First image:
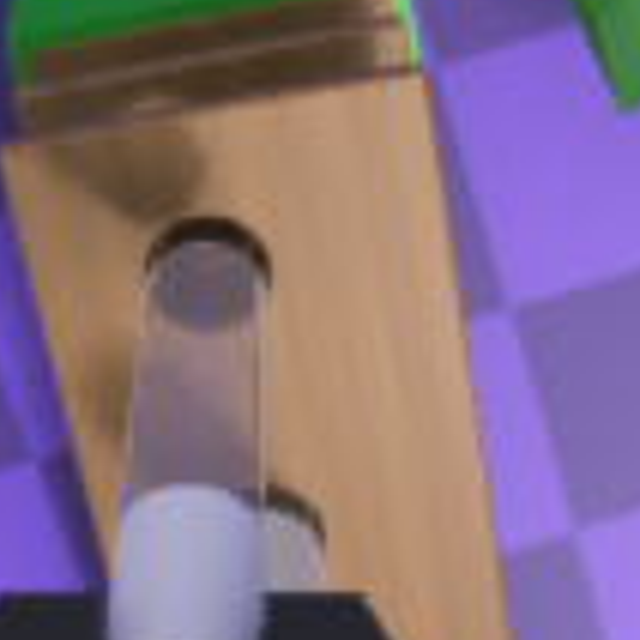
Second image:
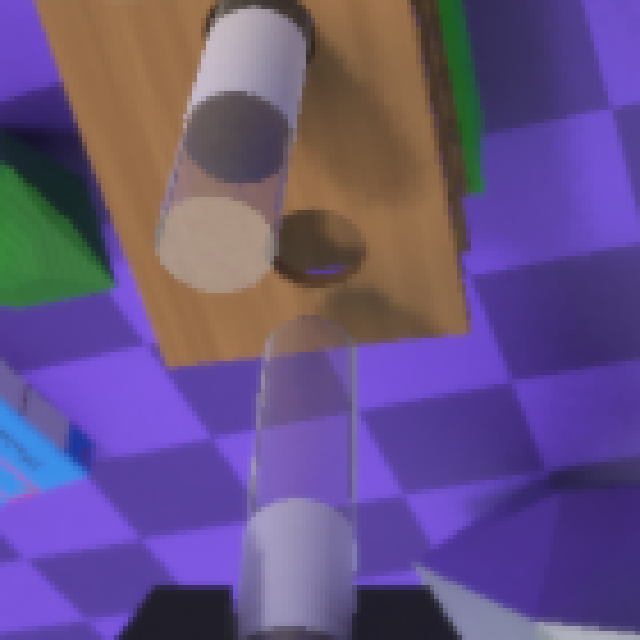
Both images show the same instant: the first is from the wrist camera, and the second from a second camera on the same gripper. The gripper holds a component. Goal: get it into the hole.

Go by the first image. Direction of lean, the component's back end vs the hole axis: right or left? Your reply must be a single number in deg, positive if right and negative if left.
-2

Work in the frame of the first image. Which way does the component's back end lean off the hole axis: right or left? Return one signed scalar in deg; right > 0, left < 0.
-2

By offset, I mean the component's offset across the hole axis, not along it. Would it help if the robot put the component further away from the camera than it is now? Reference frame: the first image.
Yes

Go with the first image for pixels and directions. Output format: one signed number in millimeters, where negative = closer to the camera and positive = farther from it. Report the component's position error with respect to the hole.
-4

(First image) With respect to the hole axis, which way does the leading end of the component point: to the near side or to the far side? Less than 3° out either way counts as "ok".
near side
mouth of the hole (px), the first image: (207, 275)
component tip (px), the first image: (205, 288)
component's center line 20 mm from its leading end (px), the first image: (195, 446)
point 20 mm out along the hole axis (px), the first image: (209, 381)
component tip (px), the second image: (310, 350)
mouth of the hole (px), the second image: (315, 250)
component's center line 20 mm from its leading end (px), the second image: (303, 470)
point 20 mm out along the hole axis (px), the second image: (300, 378)
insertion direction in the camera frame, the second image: [0.04, -0.74, 0.67]
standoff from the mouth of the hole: 12 mm
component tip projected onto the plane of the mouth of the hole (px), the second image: (318, 279)
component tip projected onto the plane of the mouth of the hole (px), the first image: (204, 232)

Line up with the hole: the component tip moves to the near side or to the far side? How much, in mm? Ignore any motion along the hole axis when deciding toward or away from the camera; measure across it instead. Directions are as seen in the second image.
4 mm to the near side

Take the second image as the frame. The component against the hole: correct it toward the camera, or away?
toward the camera
